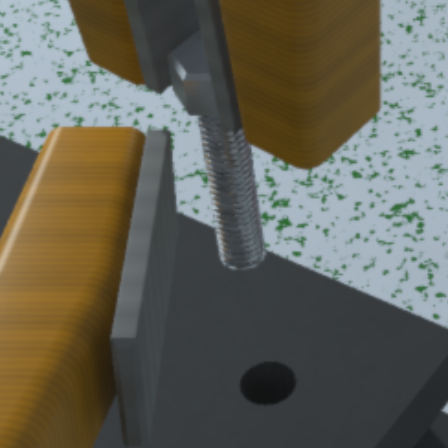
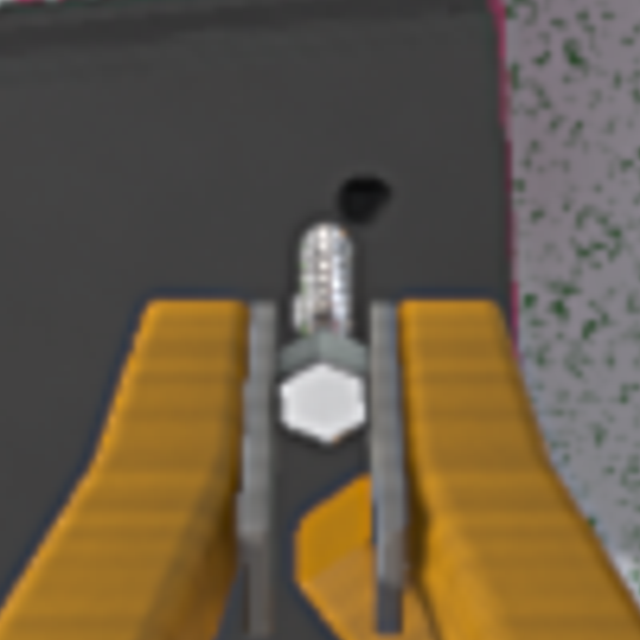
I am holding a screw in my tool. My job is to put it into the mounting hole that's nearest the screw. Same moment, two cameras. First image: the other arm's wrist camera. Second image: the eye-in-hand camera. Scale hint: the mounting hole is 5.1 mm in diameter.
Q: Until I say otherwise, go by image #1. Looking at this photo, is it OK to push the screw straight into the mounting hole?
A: Not yet. Move the screw 0.0042 m toward the viewer. Then slide it straight in.
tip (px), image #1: (243, 255)
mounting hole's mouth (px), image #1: (268, 383)
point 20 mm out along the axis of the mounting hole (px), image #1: (240, 222)
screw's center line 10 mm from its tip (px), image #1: (229, 167)
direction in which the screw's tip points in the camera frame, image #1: [0.06, 0.74, 0.67]
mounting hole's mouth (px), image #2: (365, 201)
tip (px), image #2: (326, 247)
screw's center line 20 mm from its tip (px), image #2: (323, 387)
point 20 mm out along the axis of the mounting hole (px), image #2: (369, 330)
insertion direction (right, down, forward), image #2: [0.00, -0.58, 0.81]
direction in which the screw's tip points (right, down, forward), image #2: [0.01, -0.56, 0.83]
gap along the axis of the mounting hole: 0.0121 m
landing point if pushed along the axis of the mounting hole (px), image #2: (326, 174)
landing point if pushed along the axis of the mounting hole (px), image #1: (259, 348)

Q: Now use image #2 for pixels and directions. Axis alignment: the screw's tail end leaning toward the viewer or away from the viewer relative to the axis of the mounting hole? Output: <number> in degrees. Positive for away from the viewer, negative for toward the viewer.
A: -2

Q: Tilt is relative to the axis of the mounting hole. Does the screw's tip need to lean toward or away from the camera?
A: It needs to lean toward the camera.
